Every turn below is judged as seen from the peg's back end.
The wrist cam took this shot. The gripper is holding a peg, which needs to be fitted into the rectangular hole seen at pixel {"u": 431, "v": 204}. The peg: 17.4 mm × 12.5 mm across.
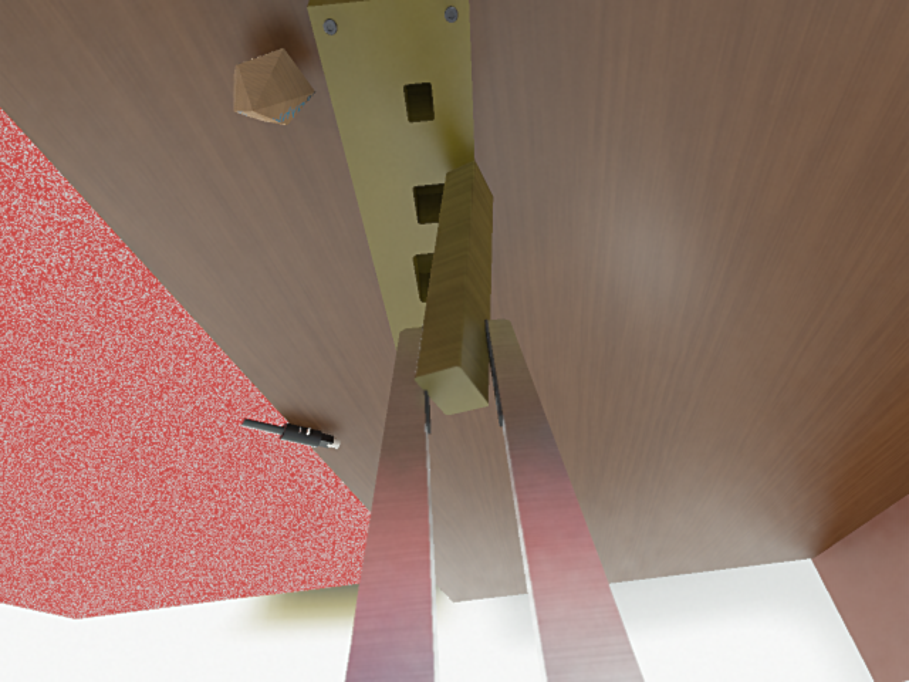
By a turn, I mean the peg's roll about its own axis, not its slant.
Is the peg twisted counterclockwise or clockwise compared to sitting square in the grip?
Counterclockwise
